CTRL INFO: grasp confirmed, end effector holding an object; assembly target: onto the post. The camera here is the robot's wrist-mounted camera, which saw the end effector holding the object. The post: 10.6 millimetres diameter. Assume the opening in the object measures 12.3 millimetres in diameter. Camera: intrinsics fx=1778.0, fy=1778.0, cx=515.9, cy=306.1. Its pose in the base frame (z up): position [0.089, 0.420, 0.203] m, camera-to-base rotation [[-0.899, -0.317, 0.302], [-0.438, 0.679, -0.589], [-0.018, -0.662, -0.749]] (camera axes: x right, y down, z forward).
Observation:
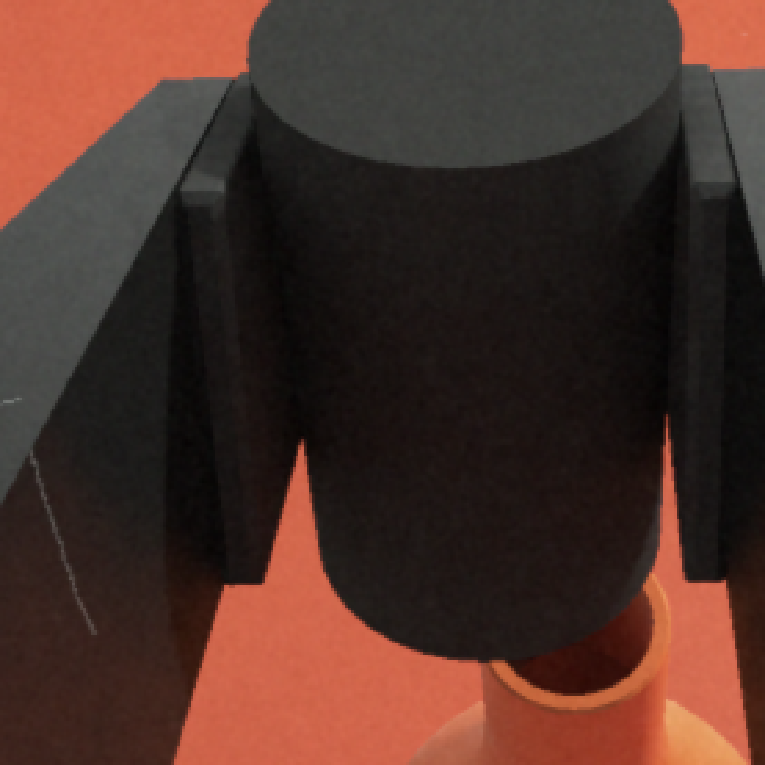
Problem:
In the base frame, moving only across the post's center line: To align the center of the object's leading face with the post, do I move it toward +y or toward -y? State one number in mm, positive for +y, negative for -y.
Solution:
-1.7

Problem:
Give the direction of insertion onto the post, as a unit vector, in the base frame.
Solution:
[0.02, -0.07, -1.00]

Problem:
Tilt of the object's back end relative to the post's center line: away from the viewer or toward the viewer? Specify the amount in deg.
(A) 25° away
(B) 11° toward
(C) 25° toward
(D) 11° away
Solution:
D

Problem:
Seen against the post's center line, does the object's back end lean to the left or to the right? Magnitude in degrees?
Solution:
1° right

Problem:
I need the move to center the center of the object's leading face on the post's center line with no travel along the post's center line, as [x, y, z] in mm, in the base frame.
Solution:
[-3.7, -1.7, 0.1]

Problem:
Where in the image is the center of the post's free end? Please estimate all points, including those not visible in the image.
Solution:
(573, 621)

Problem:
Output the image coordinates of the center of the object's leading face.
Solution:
(489, 527)

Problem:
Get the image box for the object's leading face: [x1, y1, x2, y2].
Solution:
[319, 407, 660, 666]

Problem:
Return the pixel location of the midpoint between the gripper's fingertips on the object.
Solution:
(480, 248)

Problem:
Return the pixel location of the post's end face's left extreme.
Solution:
(475, 626)

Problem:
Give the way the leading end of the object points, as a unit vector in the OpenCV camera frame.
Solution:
[0.02, 0.75, 0.66]

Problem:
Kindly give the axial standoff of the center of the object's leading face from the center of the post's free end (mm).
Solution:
10.0

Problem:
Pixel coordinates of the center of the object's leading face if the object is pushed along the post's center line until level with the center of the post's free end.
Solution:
(497, 621)

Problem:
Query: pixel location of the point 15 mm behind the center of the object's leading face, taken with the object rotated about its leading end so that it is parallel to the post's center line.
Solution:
(473, 350)

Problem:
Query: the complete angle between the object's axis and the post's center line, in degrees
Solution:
11
